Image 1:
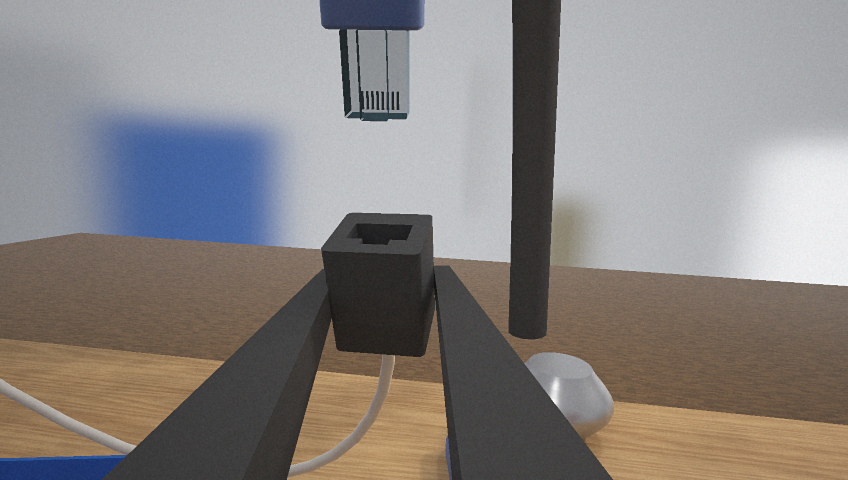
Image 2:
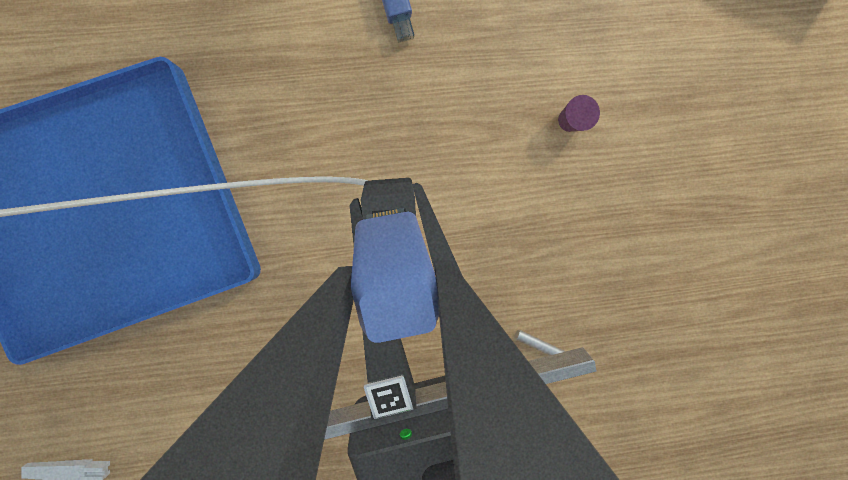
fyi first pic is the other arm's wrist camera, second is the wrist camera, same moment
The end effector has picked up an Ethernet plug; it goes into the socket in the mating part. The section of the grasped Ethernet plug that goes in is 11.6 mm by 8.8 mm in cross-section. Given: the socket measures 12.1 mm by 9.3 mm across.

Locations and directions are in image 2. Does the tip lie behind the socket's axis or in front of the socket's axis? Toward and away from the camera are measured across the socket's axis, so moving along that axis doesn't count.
in front
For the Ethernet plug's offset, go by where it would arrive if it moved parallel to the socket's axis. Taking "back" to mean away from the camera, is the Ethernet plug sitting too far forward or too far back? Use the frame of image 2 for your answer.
too far forward
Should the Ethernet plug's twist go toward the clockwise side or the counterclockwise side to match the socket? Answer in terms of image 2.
clockwise
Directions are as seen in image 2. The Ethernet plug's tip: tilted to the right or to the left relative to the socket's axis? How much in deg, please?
3° left
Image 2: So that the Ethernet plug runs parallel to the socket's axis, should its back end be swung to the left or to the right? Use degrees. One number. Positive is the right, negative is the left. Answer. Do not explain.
-3
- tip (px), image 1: [378, 115]
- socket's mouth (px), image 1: [380, 231]
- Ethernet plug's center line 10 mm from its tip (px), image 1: [376, 59]
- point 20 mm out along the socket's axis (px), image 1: [371, 131]
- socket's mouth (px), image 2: [389, 219]
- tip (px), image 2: [386, 221]
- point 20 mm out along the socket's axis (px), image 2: [389, 239]
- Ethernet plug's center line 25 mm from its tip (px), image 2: [390, 251]
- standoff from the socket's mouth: 21.5 mm
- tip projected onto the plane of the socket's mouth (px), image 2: [387, 202]
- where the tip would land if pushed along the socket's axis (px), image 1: [386, 218]
